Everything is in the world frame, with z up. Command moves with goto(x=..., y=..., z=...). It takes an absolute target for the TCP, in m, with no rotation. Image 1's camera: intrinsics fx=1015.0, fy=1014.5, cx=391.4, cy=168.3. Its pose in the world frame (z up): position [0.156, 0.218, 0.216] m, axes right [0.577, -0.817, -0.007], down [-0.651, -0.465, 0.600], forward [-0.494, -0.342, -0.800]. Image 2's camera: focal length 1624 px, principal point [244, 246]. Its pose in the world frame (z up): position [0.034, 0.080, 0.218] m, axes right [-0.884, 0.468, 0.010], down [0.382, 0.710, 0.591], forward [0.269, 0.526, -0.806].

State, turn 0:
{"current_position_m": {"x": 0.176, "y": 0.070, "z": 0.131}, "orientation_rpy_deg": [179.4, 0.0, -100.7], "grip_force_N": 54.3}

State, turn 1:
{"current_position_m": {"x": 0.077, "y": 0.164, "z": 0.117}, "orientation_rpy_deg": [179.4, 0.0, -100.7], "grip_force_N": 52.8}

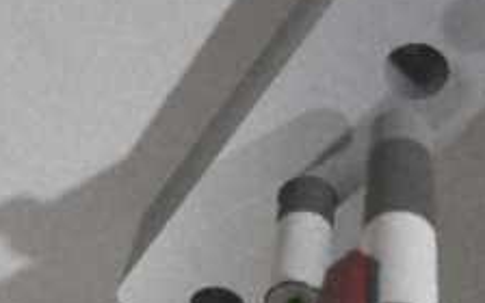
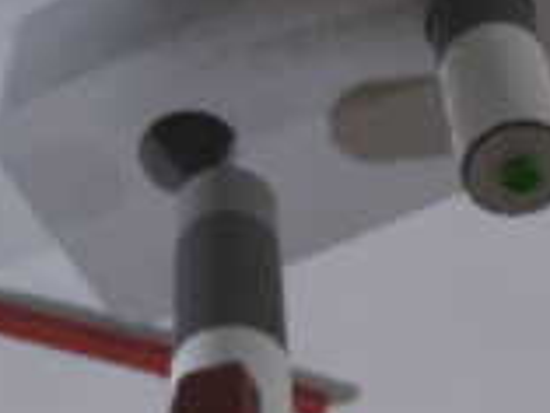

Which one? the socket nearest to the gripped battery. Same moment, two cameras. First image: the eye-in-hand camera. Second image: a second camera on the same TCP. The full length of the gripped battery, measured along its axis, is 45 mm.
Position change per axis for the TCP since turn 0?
{"x": -0.099, "y": 0.094, "z": -0.014}

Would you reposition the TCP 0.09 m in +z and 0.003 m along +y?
goto(x=0.077, y=0.167, z=0.207)

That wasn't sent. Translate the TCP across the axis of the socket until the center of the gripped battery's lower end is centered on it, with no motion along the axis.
goto(x=0.081, y=0.164, z=0.117)
